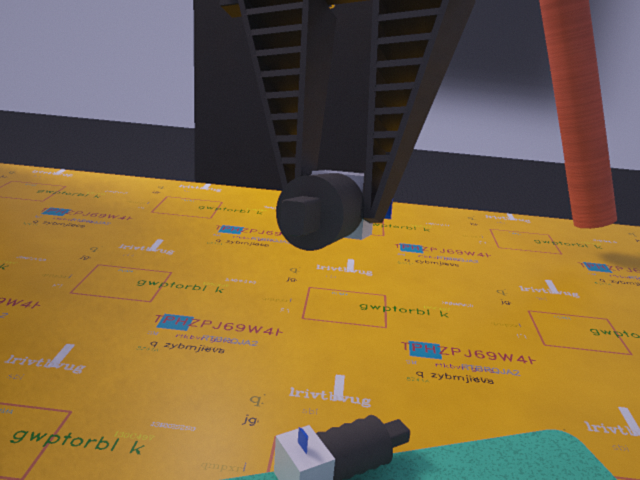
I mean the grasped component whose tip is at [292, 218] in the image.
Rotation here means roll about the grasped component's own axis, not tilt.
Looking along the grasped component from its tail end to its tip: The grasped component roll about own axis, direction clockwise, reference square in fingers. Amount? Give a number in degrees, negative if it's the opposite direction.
-6
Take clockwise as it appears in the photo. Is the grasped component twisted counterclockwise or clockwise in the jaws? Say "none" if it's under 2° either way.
Clockwise
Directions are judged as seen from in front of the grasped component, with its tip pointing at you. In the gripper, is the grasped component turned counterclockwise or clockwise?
Clockwise
